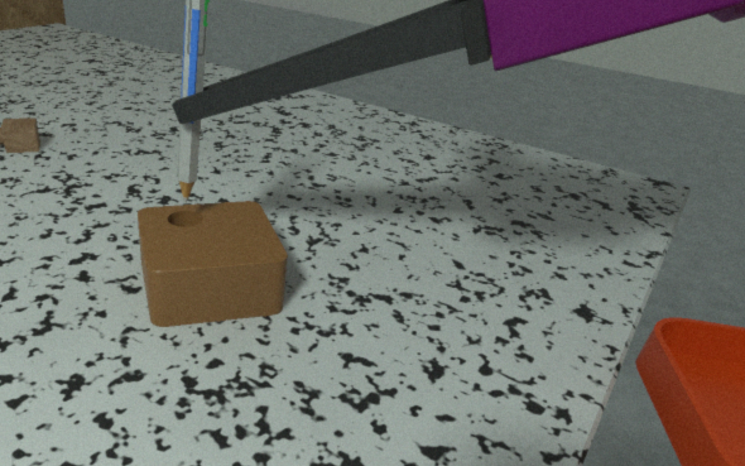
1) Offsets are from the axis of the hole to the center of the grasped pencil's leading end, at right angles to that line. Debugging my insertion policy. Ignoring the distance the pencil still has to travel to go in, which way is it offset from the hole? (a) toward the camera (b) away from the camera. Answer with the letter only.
a
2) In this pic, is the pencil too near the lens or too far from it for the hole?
Too near
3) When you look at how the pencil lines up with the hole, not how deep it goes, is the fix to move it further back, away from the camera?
Yes
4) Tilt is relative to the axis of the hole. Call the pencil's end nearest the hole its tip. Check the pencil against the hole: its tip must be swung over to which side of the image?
Right
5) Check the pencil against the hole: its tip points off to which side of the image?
Left
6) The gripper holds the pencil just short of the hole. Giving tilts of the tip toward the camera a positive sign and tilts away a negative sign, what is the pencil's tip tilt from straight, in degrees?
-3°
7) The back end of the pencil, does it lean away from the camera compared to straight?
No
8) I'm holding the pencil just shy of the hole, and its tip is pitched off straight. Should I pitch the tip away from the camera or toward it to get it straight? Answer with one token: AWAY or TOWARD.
TOWARD
